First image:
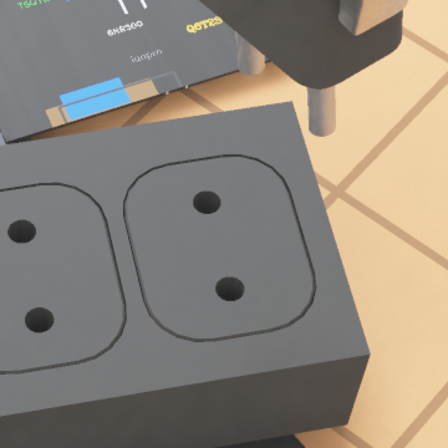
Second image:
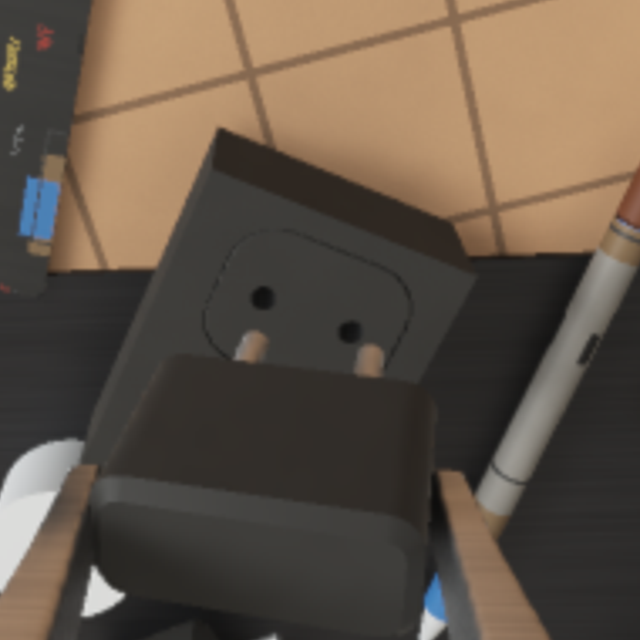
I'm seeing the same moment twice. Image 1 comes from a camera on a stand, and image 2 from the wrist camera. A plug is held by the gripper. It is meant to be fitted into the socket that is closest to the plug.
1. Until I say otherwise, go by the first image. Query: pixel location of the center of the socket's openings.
(218, 245)
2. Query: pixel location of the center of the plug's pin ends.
(286, 98)
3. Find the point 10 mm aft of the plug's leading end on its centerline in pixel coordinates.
(283, 50)
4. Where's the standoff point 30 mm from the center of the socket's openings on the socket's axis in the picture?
(231, 140)
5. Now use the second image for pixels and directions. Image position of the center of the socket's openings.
(307, 315)
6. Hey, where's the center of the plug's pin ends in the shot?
(313, 347)
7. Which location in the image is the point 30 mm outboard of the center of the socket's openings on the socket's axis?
(314, 400)
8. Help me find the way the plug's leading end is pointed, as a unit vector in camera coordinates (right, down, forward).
[0.20, -0.37, 0.91]
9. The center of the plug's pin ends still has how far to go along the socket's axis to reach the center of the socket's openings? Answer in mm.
32.1 mm
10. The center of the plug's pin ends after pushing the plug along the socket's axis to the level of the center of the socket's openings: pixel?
(305, 263)
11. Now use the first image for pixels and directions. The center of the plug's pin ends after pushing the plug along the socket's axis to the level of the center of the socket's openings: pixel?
(266, 213)
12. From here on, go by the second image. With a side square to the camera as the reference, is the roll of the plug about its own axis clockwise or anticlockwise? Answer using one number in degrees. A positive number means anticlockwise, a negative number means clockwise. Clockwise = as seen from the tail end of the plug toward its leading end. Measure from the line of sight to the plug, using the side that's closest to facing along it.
+12.4
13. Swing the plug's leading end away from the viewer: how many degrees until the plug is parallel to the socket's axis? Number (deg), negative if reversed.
+1.1
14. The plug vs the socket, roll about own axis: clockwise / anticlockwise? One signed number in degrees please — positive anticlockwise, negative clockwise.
+22.7
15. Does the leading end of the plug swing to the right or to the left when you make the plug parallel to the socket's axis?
left
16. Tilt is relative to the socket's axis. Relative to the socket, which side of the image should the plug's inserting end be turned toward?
Left
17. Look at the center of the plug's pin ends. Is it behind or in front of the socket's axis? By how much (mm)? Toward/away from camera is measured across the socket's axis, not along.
11.4 mm in front
